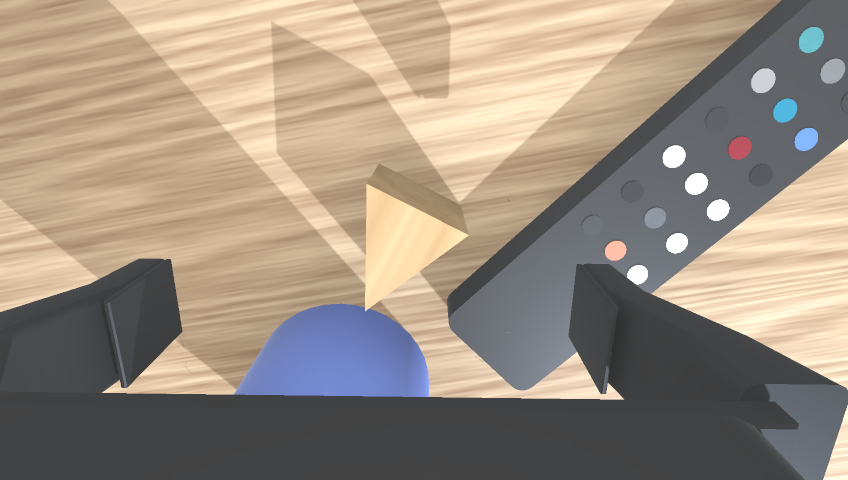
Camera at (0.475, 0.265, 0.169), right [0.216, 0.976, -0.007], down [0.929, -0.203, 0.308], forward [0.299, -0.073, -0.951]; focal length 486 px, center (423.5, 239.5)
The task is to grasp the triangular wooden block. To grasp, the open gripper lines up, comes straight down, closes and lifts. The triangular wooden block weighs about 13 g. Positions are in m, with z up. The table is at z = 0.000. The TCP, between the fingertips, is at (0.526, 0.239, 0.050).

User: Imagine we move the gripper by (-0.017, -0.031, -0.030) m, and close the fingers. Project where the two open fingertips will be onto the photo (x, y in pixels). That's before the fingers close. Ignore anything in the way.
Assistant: (113, 229) and (442, 233)

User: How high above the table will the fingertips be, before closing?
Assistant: 0.020 m

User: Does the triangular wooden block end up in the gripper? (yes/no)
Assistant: no
